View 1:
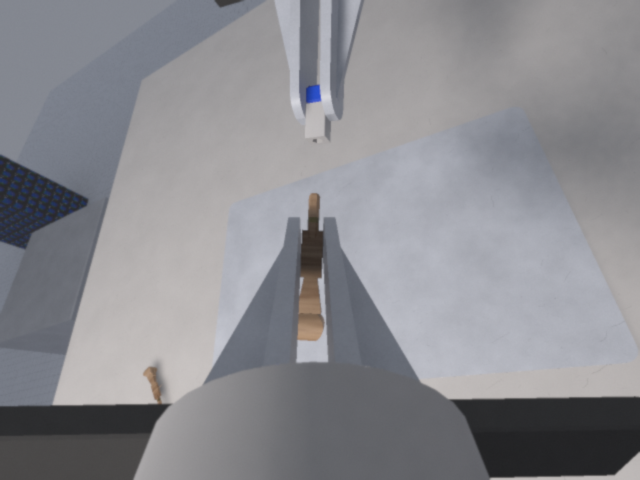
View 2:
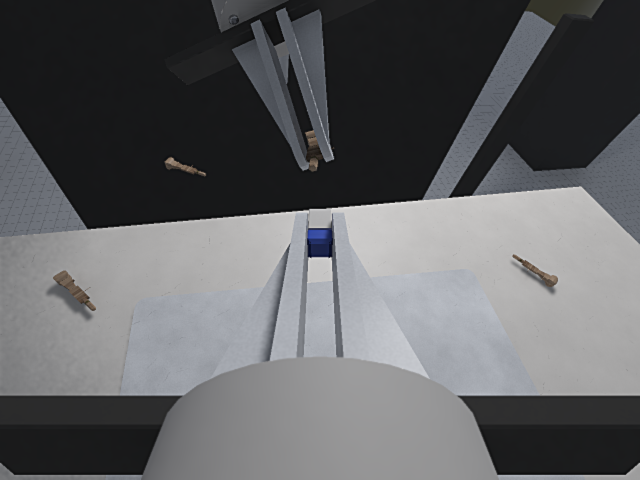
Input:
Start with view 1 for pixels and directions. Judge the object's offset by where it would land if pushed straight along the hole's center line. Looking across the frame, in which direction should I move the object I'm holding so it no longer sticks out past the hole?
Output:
To the right.
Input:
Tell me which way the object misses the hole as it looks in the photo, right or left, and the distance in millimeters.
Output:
Left, 1 millimeter
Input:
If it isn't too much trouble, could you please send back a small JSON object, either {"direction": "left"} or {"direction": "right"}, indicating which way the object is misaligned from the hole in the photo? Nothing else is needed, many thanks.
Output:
{"direction": "left"}
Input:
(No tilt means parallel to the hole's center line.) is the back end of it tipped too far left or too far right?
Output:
left
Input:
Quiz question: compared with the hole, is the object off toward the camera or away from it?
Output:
Toward it
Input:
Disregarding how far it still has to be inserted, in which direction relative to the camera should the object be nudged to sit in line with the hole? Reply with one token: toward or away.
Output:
away
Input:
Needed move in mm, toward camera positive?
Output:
-12 mm
